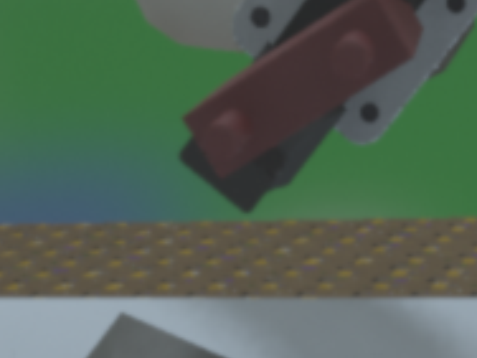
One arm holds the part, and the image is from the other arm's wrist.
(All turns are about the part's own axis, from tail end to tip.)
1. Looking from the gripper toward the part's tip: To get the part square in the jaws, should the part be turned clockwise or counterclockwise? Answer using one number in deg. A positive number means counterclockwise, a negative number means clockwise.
-19
